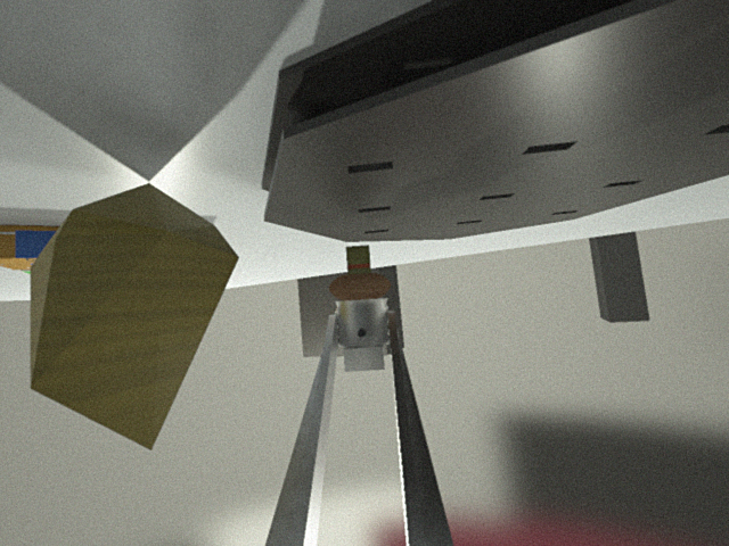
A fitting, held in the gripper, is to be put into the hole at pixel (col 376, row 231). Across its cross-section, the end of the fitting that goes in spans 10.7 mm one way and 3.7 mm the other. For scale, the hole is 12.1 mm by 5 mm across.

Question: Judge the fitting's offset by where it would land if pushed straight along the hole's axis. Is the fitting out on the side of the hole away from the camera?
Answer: No
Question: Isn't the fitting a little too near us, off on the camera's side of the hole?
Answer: Yes
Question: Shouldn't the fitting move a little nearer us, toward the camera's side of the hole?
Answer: No
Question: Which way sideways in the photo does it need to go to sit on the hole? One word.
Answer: right
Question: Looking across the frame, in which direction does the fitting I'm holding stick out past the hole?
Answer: To the left.
